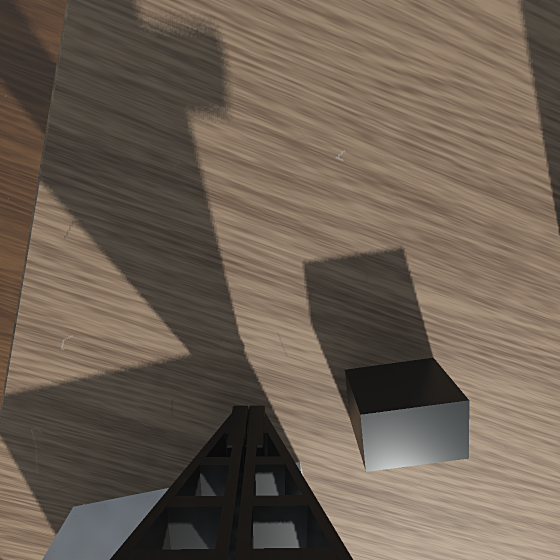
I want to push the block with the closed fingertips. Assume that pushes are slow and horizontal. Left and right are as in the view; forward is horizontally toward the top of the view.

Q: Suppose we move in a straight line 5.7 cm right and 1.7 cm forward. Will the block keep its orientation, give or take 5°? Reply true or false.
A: false
